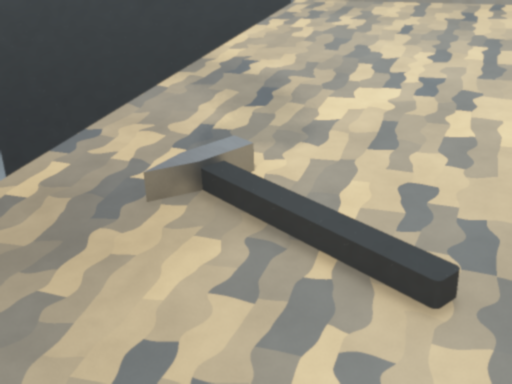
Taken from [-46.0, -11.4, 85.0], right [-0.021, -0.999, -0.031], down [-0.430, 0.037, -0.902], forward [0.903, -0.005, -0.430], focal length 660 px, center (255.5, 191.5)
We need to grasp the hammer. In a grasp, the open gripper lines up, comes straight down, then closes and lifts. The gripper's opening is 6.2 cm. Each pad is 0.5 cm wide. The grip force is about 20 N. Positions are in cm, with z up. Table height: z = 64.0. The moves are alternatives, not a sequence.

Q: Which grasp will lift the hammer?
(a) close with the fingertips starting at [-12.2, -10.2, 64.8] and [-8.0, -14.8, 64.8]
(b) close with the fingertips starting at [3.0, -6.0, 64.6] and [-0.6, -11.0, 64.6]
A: (b)

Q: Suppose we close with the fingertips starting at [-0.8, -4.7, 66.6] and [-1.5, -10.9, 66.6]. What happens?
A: The fingers miss it, and close on air.
